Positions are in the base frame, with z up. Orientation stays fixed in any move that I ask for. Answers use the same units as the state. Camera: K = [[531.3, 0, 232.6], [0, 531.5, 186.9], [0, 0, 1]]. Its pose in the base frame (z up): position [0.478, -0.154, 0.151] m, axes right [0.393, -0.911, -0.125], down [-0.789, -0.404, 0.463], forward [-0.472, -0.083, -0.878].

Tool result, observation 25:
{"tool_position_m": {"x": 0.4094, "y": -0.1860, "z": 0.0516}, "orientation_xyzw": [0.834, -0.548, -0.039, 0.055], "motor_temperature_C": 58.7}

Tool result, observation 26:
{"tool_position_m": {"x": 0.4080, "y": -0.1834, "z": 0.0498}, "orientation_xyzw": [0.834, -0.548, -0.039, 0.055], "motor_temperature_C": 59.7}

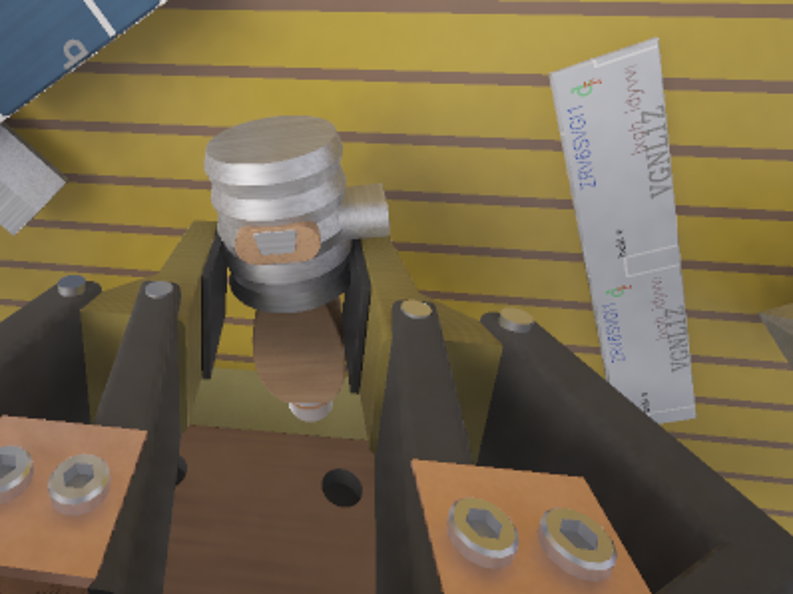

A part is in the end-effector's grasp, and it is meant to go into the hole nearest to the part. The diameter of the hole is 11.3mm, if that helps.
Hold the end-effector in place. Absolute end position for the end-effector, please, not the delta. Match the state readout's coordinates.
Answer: {"x": 0.4080, "y": -0.1834, "z": 0.0498}
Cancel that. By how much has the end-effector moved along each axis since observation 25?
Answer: {"x": -0.0014, "y": 0.0026, "z": -0.0018}
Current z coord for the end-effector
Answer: 0.0498 m
